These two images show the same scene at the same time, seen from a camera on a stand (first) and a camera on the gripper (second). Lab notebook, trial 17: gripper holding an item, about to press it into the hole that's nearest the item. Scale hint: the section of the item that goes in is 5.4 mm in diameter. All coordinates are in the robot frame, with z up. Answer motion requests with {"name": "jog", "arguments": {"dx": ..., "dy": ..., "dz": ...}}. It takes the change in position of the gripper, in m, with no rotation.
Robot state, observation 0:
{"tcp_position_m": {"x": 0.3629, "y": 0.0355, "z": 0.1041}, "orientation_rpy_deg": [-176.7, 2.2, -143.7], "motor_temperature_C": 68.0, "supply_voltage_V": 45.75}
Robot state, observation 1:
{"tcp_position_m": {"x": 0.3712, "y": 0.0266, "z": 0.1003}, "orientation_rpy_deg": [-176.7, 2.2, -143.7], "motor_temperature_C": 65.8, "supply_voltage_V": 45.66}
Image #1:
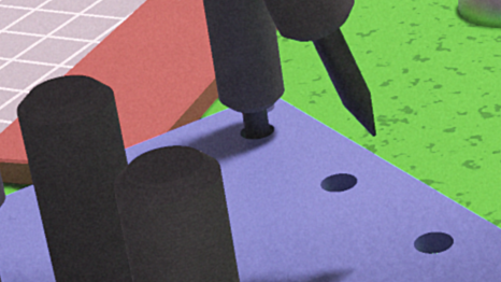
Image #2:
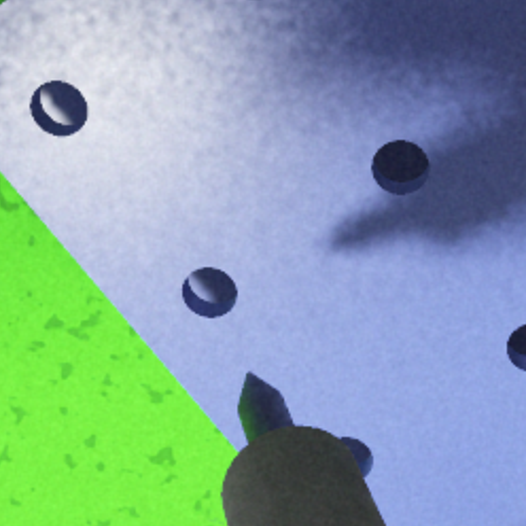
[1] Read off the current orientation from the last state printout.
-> [-176.7, 2.2, -143.7]
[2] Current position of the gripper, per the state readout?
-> {"x": 0.3712, "y": 0.0266, "z": 0.1003}
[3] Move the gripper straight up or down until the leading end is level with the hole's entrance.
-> {"name": "jog", "arguments": {"dx": 0.0000, "dy": 0.0000, "dz": -0.0241}}
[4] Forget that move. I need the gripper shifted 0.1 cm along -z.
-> {"name": "jog", "arguments": {"dx": 0.0000, "dy": 0.0000, "dz": -0.0010}}
